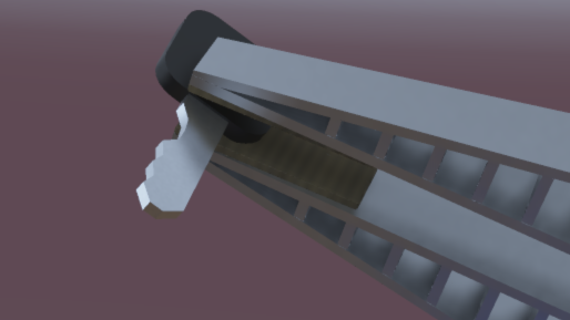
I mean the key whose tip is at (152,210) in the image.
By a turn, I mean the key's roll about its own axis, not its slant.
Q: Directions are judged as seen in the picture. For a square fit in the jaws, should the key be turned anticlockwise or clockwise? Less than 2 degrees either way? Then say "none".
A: anticlockwise

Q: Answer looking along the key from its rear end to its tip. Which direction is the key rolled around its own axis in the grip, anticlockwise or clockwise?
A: anticlockwise
